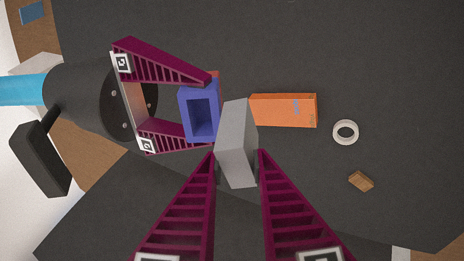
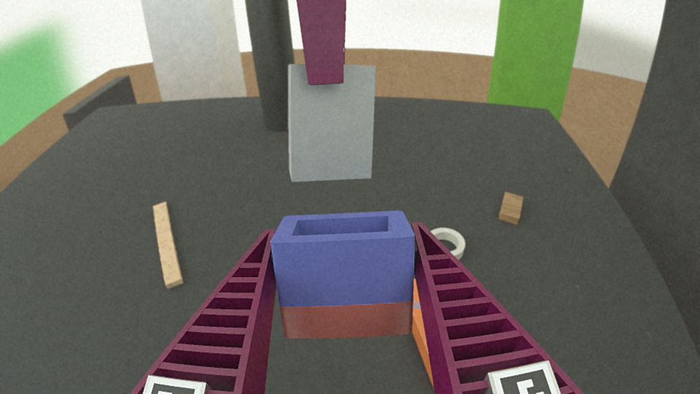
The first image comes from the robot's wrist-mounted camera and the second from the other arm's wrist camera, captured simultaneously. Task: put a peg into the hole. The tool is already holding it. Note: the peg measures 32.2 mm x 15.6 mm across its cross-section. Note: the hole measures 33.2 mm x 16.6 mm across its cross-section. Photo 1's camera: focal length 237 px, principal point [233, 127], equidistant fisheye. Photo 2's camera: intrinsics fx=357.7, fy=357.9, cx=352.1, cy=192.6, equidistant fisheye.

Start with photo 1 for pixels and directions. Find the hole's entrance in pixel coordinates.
[200, 118]
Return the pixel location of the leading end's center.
[242, 119]
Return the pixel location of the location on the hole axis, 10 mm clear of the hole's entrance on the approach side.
[198, 126]
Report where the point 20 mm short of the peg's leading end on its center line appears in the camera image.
[240, 139]
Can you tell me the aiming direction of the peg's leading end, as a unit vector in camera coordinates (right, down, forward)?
[0.09, -0.64, 0.76]
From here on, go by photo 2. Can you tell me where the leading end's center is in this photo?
[329, 174]
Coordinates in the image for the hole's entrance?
[342, 225]
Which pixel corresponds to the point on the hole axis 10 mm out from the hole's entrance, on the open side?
[341, 197]
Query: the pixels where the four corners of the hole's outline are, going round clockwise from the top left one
[298, 220], [388, 215], [393, 231], [291, 235]
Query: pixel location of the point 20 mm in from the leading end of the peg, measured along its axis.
[329, 127]
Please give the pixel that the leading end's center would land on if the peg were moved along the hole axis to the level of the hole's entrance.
[330, 202]
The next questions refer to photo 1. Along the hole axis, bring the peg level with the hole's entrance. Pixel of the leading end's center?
[241, 109]
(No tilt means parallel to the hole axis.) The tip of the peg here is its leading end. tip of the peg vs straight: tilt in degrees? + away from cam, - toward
-4.9°
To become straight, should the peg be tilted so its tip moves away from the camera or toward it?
It should be tilted so its tip moves away from the camera.
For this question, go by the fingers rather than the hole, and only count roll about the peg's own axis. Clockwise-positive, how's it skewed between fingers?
-12.9°
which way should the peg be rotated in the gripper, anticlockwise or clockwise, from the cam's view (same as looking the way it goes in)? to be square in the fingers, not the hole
clockwise
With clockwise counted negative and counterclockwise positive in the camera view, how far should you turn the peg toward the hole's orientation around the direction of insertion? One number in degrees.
-12.7°
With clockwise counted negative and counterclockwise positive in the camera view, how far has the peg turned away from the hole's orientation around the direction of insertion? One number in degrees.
+12.7°
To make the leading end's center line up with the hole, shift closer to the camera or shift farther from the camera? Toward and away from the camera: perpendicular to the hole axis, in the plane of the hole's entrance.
Farther
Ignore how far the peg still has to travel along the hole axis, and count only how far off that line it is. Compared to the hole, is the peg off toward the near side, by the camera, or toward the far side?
Toward the near side, 10 mm.
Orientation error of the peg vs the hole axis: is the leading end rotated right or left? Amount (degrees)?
4.9 deg right
